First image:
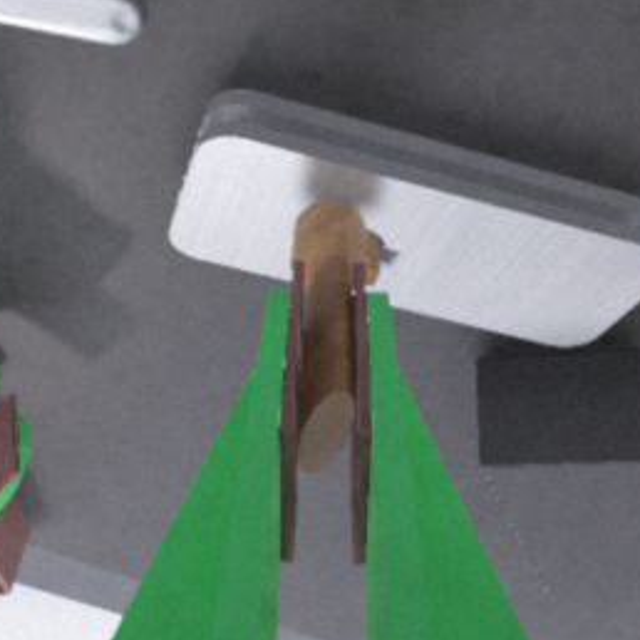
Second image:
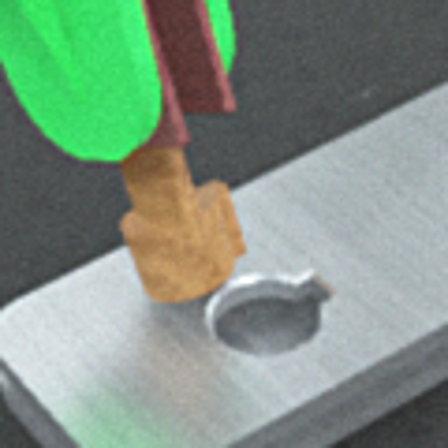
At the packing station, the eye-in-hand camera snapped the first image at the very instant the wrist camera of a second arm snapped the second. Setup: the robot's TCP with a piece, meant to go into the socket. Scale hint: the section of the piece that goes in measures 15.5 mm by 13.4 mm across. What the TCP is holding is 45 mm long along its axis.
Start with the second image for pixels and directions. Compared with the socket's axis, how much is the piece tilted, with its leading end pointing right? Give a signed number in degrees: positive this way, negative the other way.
13
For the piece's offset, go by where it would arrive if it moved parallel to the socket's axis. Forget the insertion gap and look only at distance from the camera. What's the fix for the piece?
Move it toward the camera.
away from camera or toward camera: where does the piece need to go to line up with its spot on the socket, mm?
toward camera, 5 mm
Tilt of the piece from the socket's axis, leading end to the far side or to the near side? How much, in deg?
Near side, 17°
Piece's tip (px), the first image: (329, 229)
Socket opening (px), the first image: (345, 247)
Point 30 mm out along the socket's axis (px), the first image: (332, 401)
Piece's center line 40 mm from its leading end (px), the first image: (326, 401)
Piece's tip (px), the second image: (190, 278)
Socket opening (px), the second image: (265, 313)
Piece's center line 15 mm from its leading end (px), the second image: (157, 181)
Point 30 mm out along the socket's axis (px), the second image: (258, 134)
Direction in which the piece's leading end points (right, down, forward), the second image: [0.31, 0.78, 0.54]
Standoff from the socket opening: 3 mm
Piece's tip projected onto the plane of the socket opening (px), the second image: (191, 295)
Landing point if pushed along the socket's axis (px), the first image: (331, 214)
